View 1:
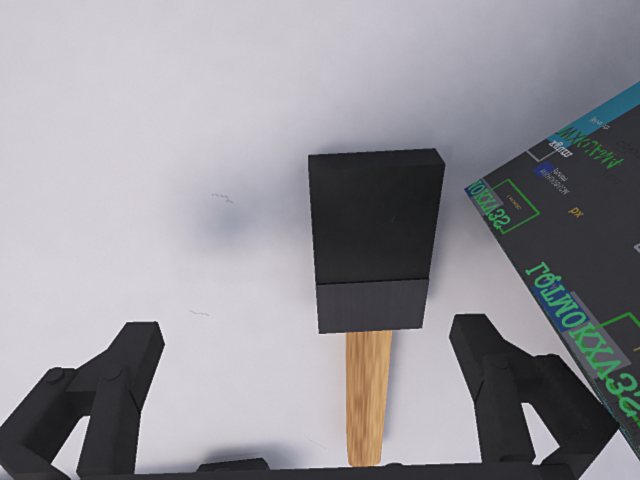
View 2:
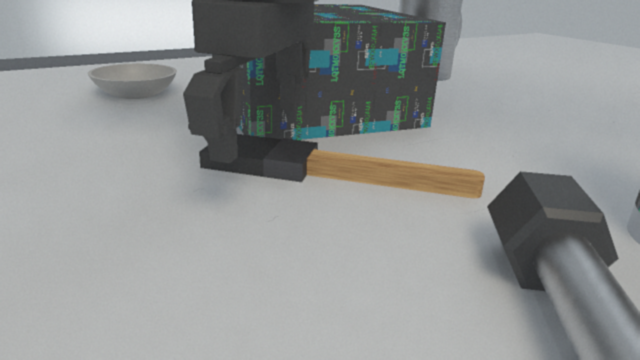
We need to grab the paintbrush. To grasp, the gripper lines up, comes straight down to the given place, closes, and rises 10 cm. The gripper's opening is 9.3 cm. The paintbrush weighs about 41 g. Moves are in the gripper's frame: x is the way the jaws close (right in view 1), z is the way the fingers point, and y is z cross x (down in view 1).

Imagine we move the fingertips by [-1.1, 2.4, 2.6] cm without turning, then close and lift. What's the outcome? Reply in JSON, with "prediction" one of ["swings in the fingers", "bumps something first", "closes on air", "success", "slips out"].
{"prediction": "bumps something first"}
